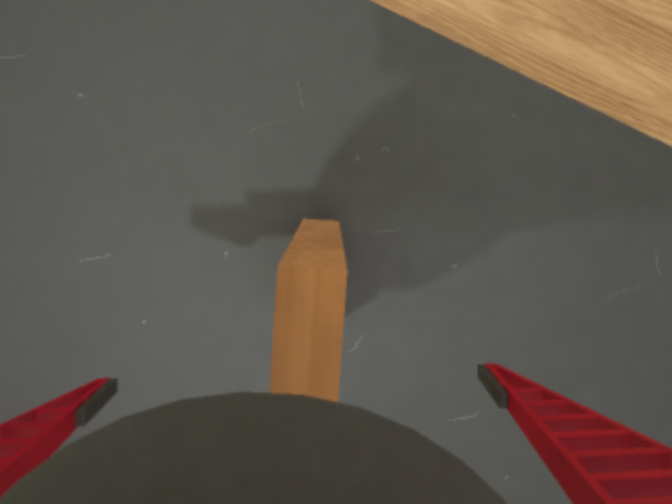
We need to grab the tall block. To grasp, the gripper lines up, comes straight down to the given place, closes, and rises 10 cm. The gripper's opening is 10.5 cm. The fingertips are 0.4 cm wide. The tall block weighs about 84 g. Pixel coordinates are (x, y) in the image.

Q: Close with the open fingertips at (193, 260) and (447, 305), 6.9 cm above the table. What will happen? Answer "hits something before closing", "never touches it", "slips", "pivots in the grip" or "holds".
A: holds
